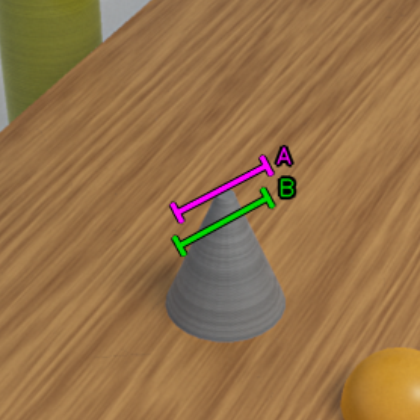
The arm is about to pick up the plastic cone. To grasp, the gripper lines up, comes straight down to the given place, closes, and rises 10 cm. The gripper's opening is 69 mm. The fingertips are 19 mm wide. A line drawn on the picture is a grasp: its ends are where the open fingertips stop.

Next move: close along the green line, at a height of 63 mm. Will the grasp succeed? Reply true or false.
true
